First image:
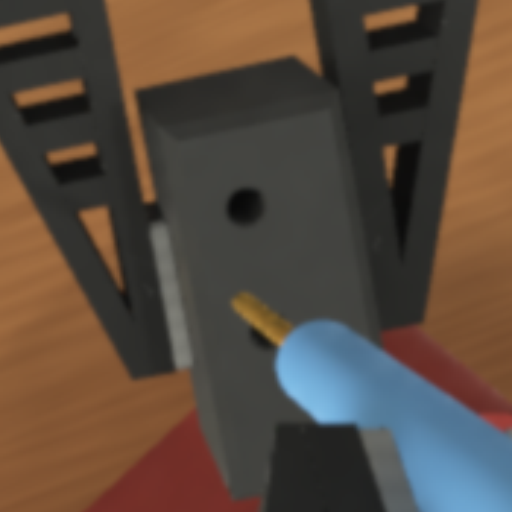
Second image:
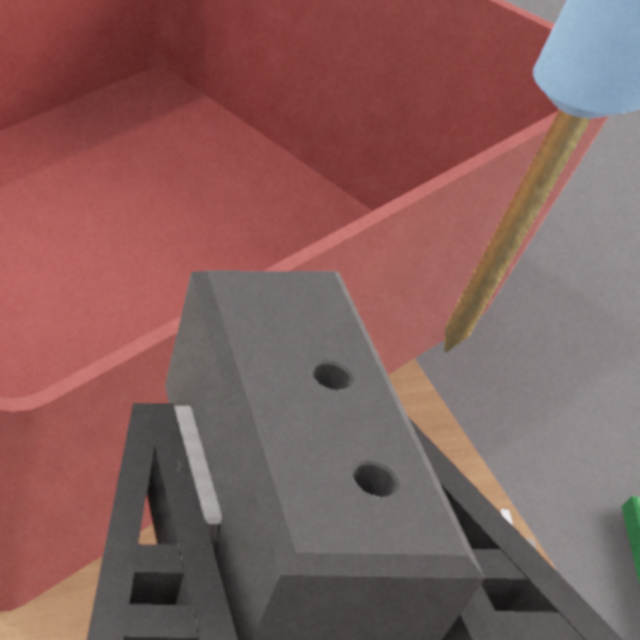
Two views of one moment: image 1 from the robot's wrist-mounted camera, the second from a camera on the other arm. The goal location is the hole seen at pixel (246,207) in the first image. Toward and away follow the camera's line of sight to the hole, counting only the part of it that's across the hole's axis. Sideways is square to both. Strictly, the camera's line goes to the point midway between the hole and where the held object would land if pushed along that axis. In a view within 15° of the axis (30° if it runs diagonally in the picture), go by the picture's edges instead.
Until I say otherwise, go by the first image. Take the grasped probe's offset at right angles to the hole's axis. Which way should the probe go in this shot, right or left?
It should go right.
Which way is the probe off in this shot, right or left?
It's off to the left.
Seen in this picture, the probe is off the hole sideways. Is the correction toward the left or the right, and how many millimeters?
Toward the right, 3 mm
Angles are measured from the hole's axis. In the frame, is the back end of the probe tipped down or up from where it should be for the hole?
up
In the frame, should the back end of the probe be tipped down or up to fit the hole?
down
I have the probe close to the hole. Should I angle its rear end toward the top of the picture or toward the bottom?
Bottom
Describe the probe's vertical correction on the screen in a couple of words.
Move it up
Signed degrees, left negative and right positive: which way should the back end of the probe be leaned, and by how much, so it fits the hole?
-2°
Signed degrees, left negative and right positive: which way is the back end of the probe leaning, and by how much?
+2°
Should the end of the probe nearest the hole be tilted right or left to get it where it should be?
right
